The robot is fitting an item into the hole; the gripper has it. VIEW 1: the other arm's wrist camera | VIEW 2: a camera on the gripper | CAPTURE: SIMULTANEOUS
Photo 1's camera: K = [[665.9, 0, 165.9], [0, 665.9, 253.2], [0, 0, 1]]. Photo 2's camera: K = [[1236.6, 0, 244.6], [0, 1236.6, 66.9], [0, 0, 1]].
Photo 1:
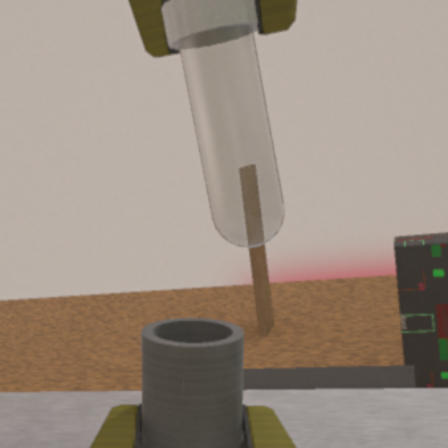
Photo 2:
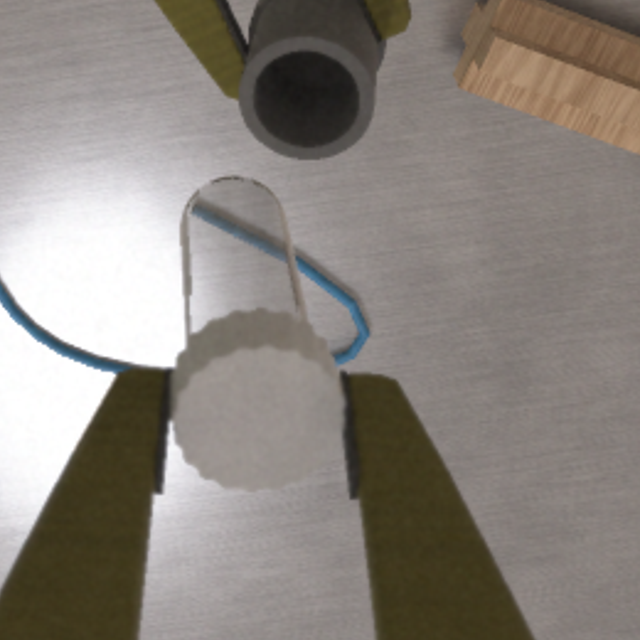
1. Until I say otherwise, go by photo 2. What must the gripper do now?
Tilt the item's back end 10° to the left and 5° further from the camera, pivoting on its tip. Shift the item 9.0 mm to the right and 12.8 mm nearer to the camera. Then push it straight in.
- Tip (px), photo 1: (254, 246)
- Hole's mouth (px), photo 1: (192, 331)
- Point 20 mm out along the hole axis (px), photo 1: (193, 249)
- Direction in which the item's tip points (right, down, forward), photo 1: [0.20, 0.97, 0.12]
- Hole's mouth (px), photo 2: (306, 99)
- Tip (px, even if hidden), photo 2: (230, 205)
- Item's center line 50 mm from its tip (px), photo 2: (253, 379)
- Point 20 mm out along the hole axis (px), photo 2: (296, 152)
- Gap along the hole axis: 20.0 mm
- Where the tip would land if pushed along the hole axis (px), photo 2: (244, 149)
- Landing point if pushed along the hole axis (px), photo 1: (252, 326)
